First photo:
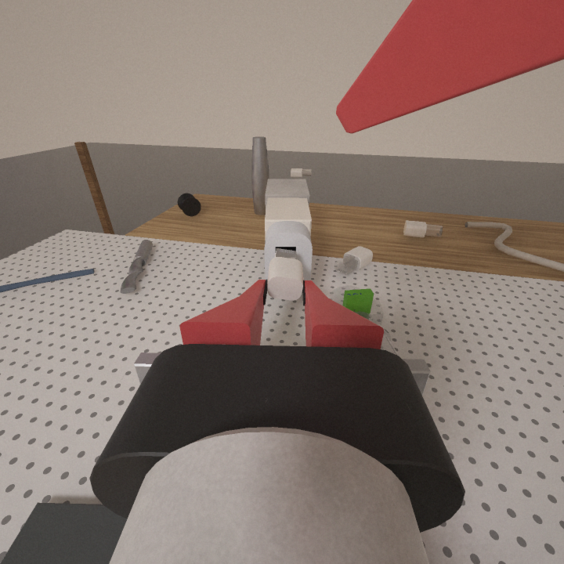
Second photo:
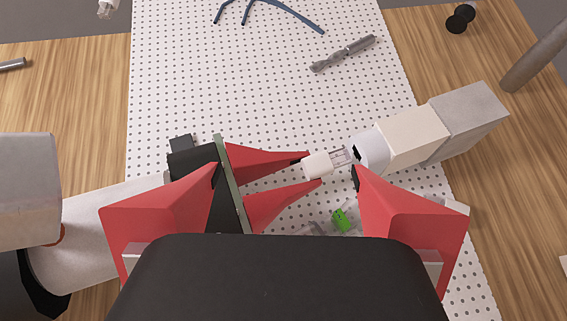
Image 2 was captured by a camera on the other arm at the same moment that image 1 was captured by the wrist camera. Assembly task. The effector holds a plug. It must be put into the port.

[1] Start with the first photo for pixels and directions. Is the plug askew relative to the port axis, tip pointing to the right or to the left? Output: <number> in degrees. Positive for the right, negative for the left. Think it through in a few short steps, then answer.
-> Tip at x=285, y=254
30 mm back along its center line: x=285, y=284
If it were straight, that would be at x=286, y=283
The difference has a component of 0.9 px to the left
At about 2.08 px/mm, that's 0.9 / 2.08 = 0.4 mm
Its tail end leans asin(0.4 / 30) = 1° that way, so its tip points to the right
Answer: 1
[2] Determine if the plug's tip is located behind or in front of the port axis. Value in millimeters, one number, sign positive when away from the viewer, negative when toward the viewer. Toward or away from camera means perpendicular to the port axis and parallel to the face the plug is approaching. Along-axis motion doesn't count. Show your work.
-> The first photo: tip at x=285, y=254, port at x=285, y=252
The second photo: tip at x=348, y=154, port at x=356, y=152
Let g be the gap along the axis, d the offset away from the first photo's camera, and s the offset to the right in the first photo
s ≈ 0.0 mm
In the first photo it looks 1.4 mm out along the axis: 0.45 g + 0.89 d = 1.4
In the second photo it looks 5.9 mm out along the axis: 0.93 g + 0.35 d - 0.13 s = 5.9
Solving: g = 7.1 mm, d = -2.0 mm
Answer: -2.0
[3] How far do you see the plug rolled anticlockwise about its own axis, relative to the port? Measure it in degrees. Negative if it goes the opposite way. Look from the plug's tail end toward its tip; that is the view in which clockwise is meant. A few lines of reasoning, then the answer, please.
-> Across its tip, its midline runs from x=275, y=253 to x=295, y=256
Matched to the port, that would run from x=275, y=254 to x=295, y=254
So it's rolled about 9° clockwise
Answer: -9
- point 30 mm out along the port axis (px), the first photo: x=286, y=279
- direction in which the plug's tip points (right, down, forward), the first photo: [0.02, -0.54, 0.84]
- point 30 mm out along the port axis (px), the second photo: x=319, y=166
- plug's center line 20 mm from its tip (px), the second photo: x=323, y=163
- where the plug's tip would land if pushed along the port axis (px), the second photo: x=357, y=151
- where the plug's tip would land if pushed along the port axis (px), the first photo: x=285, y=248
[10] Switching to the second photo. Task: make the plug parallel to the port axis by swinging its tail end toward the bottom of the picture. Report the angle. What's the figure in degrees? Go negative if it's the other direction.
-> 0
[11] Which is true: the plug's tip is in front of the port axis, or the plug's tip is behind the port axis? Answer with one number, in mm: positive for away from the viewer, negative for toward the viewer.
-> -1.9
